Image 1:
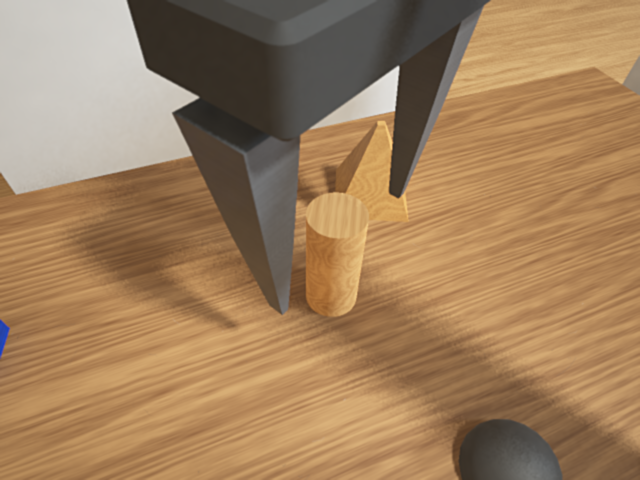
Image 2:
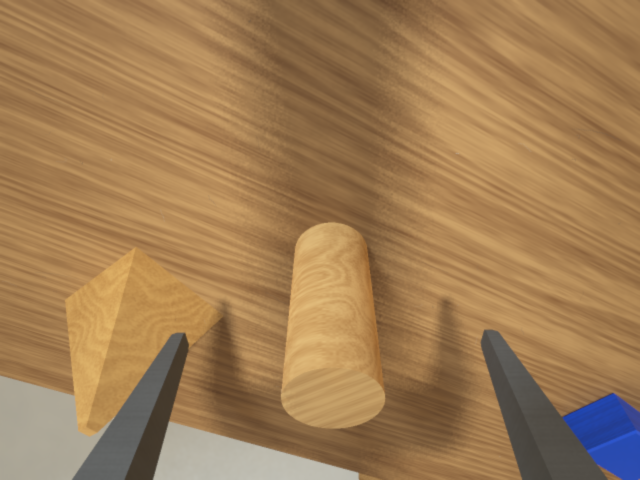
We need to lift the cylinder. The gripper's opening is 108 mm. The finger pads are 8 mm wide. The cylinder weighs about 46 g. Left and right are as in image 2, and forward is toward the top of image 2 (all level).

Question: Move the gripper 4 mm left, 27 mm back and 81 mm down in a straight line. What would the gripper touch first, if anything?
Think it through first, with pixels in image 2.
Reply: Path of the gripper's tip: [333, 337] to [323, 255]
Height above the table: 59 mm to -23 mm
After 62 mm, a finger hits the table at [434, 265].
Answer: The table
